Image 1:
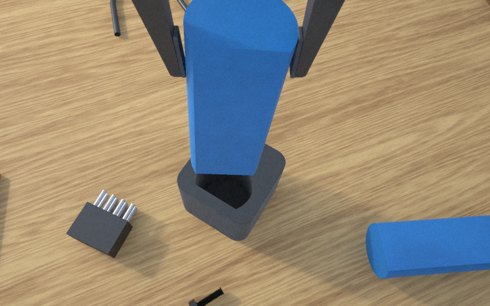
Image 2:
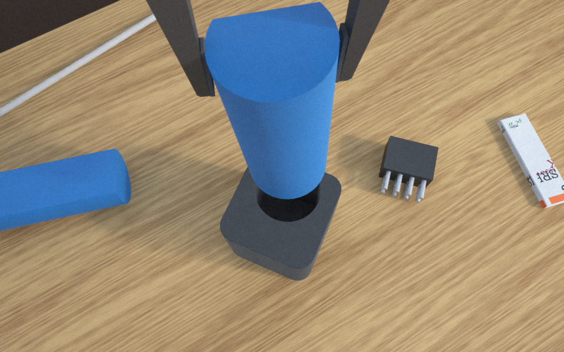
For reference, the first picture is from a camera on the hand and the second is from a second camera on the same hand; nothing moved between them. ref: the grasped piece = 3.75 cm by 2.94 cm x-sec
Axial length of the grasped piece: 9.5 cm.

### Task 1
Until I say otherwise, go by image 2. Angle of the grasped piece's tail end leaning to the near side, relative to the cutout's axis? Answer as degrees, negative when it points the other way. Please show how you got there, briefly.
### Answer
If it were straight, the grasped piece would be seen about 23° from end-on
It's seen about 21° from end-on
Its tail end leans 23 - 21 = 2° to the near side, so its tip points to the far side
So: 2

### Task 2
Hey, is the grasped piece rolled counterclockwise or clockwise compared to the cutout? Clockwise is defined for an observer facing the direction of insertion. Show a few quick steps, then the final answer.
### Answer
Across its tip, its midline runs from (249, 168) to (325, 156)
Matched to the cutout, that would run from (252, 148) to (323, 175)
So it's rolled about 32° counterclockwise
So: counterclockwise

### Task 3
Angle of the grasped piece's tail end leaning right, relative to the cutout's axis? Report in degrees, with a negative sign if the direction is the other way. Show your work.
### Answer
Tip at (287, 162)
50 mm back along its center line: (281, 115)
If it were straight, that would be at (286, 110)
The difference has a component of 5.5 px left
At about 2.66 px/mm, that's 5.5 / 2.66 = 2.1 mm
Its tail end leans asin(2.1 / 50) = 2° that way, so its tip points right
So: -2

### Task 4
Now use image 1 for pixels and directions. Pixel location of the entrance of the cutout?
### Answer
(224, 183)

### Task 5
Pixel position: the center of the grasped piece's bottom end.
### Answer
(225, 156)

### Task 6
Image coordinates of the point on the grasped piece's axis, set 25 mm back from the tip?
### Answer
(227, 133)

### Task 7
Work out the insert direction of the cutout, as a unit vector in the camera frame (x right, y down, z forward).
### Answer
[-0.06, 0.43, 0.90]

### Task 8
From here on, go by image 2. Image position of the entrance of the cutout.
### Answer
(287, 190)

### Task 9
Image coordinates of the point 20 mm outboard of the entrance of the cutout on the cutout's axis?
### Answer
(287, 177)

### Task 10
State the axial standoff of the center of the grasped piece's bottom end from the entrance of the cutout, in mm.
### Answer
41.0 mm

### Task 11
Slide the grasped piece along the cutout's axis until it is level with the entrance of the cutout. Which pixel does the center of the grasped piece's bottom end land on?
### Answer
(287, 190)

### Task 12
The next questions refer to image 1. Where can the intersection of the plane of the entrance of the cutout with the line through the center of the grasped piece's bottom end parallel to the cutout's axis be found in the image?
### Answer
(224, 183)
